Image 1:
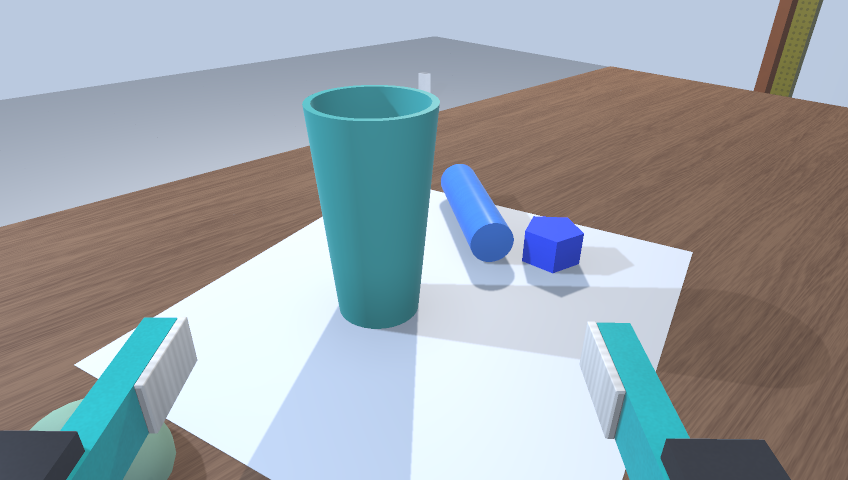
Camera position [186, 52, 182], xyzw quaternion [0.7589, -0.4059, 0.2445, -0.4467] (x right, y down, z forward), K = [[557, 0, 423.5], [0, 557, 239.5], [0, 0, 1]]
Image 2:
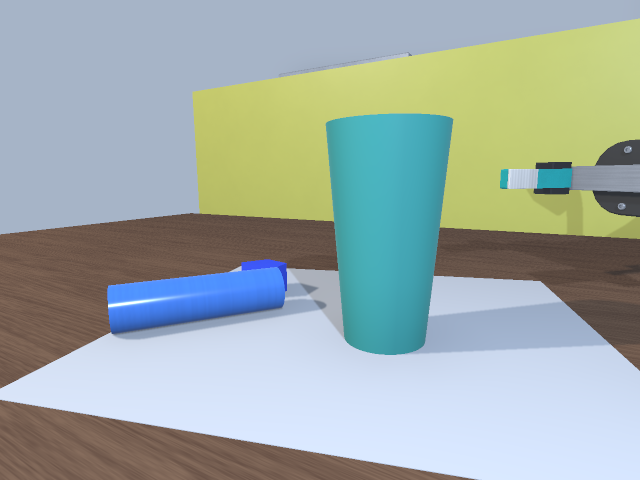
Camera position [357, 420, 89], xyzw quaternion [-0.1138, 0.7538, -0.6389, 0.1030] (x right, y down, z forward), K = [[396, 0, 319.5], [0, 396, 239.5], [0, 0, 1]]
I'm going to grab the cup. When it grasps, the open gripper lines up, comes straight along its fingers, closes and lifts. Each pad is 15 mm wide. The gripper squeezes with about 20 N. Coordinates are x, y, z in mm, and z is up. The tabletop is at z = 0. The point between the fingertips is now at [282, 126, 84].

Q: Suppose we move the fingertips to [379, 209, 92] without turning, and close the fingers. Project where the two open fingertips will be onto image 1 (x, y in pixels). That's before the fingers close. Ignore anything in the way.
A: [254, 150] and [483, 153]

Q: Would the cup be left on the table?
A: No.

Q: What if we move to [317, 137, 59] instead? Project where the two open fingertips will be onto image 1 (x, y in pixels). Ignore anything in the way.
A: [274, 330] and [577, 334]

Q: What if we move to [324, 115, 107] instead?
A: [322, 216] and [677, 220]
